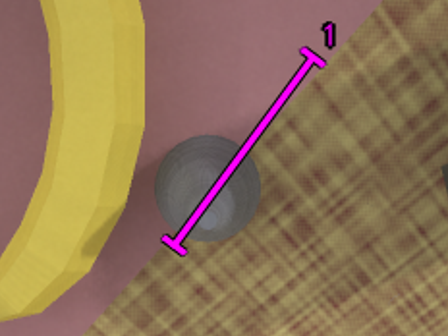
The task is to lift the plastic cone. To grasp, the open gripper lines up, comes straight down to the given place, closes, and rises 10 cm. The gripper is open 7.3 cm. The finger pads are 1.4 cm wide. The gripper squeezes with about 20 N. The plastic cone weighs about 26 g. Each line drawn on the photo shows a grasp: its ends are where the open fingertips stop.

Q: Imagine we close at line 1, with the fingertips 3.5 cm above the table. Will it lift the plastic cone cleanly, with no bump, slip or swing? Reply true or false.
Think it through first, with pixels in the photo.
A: Open fingertips: (174, 245) and (313, 57)
Way in: clear.
The fingers overlap it by 1.7 cm from their tips.
Width at the pads: 1.7 cm
Once gripped, the pads press on it about 20° from head-on.
Weight: about 26 g
Center of mass: (207, 197), 0.1 cm horizontally from the middle of where it's gripped
The pads can hold that.
Answer: true
